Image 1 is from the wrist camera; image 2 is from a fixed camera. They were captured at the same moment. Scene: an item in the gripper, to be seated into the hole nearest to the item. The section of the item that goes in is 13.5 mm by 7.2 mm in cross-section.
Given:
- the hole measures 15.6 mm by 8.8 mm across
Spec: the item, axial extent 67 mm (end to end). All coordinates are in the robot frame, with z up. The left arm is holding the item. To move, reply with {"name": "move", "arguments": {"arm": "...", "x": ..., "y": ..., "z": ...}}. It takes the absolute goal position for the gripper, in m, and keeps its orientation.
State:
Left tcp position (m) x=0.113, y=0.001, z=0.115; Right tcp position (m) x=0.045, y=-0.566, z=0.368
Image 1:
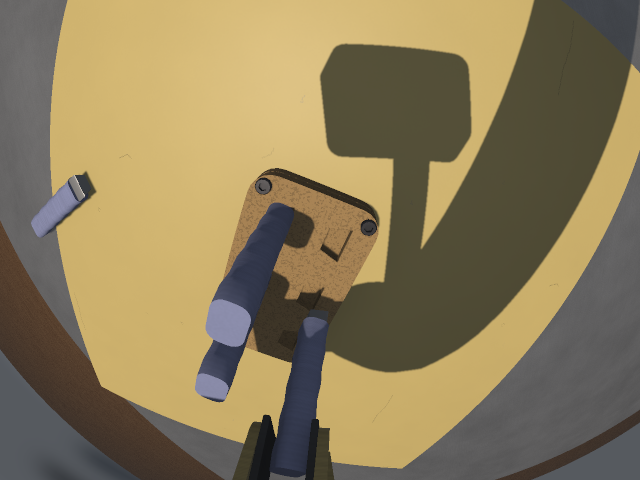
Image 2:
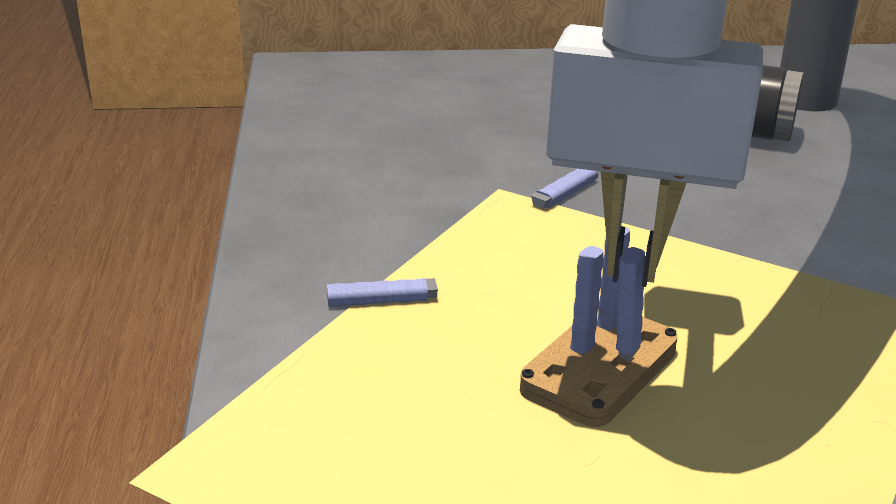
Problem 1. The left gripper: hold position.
{"name": "move", "arguments": {"arm": "left", "x": 0.113, "y": 0.001, "z": 0.115}}

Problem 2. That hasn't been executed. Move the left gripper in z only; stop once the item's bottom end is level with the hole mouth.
{"name": "move", "arguments": {"arm": "left", "x": 0.113, "y": 0.001, "z": 0.106}}
